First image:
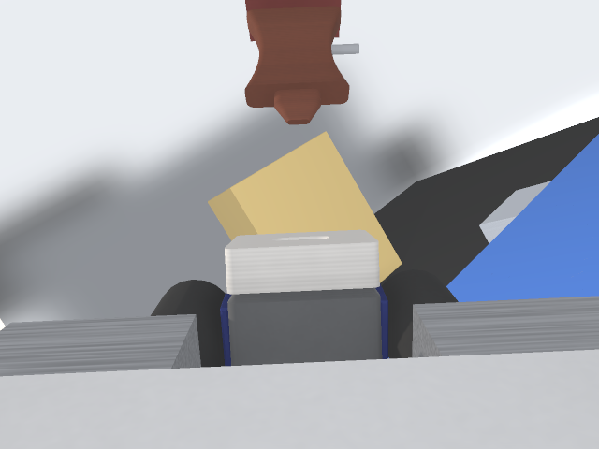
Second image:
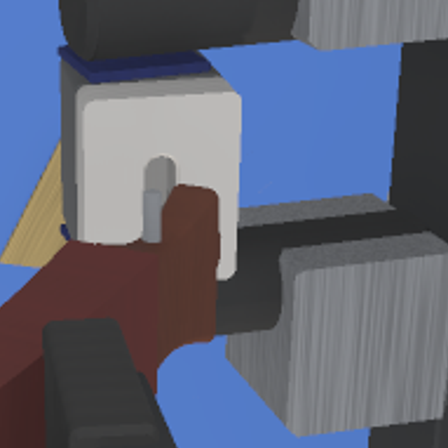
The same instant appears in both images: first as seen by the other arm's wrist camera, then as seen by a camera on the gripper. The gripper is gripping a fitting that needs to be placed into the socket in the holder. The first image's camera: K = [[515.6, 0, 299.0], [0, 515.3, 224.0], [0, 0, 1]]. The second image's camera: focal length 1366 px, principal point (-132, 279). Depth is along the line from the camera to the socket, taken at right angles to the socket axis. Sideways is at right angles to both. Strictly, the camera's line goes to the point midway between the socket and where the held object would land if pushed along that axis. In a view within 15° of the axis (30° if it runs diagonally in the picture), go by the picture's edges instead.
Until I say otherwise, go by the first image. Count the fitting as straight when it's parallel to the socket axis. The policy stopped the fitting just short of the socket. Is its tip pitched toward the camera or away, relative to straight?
Its tip is pitched toward the camera.

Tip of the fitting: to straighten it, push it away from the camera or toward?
Away

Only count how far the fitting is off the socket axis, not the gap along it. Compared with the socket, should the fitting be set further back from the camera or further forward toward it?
Further back

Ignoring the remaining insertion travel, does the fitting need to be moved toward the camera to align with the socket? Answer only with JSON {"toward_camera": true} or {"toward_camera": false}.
{"toward_camera": false}

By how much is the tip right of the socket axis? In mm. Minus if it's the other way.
0.4
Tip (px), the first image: (298, 122)
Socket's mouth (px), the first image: (301, 238)
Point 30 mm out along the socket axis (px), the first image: (292, 45)
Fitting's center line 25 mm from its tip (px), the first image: (293, 12)
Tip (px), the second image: (215, 246)
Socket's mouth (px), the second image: (161, 192)
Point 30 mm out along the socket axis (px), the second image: (220, 298)
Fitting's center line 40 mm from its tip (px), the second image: (18, 411)
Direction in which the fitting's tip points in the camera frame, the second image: [0.58, -0.35, 0.74]
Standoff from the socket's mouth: 18.1 mm
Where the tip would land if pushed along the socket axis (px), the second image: (180, 187)
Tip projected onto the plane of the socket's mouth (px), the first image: (303, 239)

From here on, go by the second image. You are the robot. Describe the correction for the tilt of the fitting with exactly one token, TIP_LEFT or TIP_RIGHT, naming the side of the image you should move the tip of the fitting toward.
TIP_LEFT

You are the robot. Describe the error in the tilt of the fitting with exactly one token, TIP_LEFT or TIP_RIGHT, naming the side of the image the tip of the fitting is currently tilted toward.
TIP_RIGHT

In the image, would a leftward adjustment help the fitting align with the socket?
Yes

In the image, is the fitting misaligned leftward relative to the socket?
No
